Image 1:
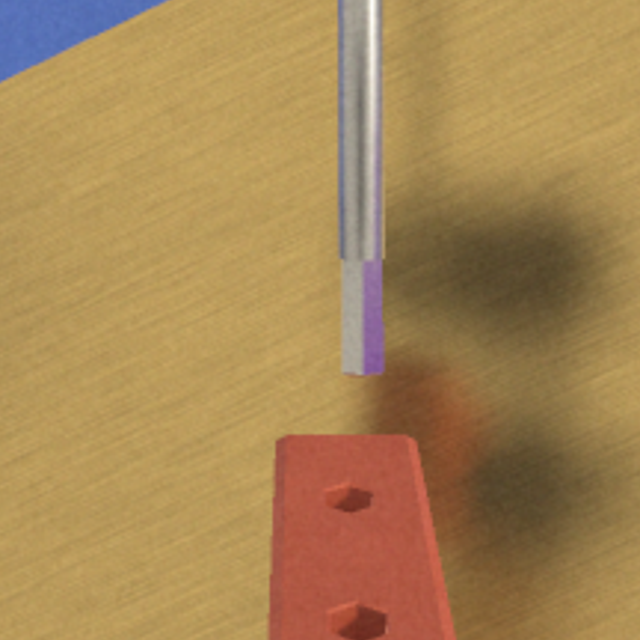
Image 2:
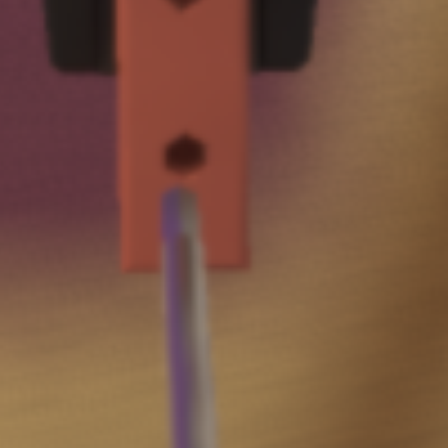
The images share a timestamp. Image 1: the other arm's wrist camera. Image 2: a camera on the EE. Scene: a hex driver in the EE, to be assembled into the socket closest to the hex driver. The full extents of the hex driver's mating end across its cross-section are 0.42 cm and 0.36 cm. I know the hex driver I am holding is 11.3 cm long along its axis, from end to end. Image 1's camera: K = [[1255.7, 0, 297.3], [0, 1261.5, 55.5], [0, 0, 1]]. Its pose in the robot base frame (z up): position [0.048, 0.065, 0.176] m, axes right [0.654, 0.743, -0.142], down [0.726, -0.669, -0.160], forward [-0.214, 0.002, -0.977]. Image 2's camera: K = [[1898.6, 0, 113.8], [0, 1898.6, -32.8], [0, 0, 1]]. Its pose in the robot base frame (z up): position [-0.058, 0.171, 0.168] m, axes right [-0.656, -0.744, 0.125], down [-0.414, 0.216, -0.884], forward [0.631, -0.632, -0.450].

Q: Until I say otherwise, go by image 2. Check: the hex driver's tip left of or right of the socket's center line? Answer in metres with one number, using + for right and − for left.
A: -0.0011
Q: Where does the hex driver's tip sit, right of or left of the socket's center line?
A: Left
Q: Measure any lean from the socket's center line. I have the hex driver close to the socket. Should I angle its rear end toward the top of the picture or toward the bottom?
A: Top
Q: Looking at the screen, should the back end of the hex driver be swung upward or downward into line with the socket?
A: upward
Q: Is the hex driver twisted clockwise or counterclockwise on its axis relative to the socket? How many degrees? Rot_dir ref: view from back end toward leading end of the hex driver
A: Unclear from this view: somewhere between 9.0° clockwise and 19.0° counterclockwise. A closer look or another angle would help.
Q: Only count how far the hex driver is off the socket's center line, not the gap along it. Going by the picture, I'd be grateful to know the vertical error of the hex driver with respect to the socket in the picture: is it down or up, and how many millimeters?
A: Down, 2.0 mm
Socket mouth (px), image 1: [349, 497]
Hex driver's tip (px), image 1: [361, 373]
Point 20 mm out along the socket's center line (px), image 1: [350, 278]
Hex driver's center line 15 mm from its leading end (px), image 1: [361, 201]
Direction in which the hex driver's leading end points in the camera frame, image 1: [0.00, 1.00, -0.07]
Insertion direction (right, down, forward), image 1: [0.00, 0.99, 0.16]
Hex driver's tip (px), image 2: [179, 202]
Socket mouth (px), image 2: [186, 156]
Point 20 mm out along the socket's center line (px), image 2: [193, 208]
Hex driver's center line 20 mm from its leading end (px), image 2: [185, 309]
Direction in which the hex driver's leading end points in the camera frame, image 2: [0.00, -0.37, 0.93]
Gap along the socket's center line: 0.0106 m
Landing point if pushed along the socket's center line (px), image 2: [176, 175]
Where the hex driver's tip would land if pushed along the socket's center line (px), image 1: [360, 486]
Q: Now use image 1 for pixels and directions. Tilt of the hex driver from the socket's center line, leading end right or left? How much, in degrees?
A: 0.5° right
